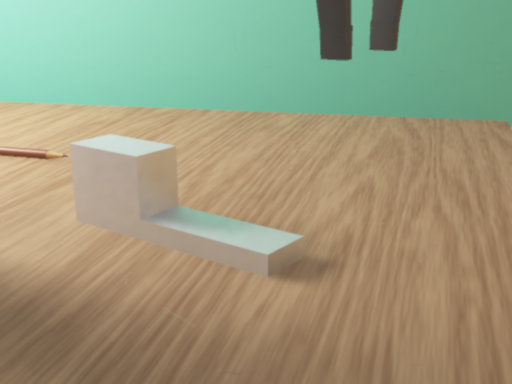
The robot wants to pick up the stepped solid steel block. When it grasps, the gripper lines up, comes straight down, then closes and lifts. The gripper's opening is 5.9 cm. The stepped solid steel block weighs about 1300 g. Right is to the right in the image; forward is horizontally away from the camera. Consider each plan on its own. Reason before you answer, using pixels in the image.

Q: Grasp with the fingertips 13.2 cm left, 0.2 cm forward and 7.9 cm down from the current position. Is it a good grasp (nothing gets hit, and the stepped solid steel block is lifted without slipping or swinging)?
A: Open fingertips: [119, 192] and [180, 170]
Their height above the table: 3.3 cm
Way in: clear.
The fingers overlap it by 2.1 cm from their tips.
Width at the pads: 3.6 cm
Once gripped, the pads press on it head-on.
Weight: about 1300 g
Center of mass: [149, 198], 0.2 cm horizontally from the middle of where it's gripped
The pads can hold that.
Answer: Yes.

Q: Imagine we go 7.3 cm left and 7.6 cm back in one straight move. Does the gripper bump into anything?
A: Path of the gripper's tip: [361, 54] to [236, 70]
Height above the table: 11.2 cm to 11.2 cm
Nothing is in the way.
Answer: No.

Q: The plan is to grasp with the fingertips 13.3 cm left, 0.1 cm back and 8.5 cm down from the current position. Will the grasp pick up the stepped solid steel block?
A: Open fingertips: [116, 202] and [178, 180]
Their height above the table: 2.7 cm
Way in: clear.
The fingers overlap it by 2.7 cm from their tips.
Width at the pads: 3.5 cm
Once gripped, the pads press on it head-on.
Weight: about 1300 g
Center of mass: [149, 198], 0.4 cm horizontally from the middle of where it's gripped
The pads can hold that.
Answer: Yes.

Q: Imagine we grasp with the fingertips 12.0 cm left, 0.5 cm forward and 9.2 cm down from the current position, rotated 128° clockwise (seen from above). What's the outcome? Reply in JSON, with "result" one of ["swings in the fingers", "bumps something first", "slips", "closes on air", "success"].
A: Open fingertips: [162, 185] and [182, 210]
Their height above the table: 2.0 cm
Way in: clear.
The fingers overlap it by 3.4 cm from their tips.
They meet a corner or a slope.
That's too steep for friction to hold.
Answer: {"result": "slips"}
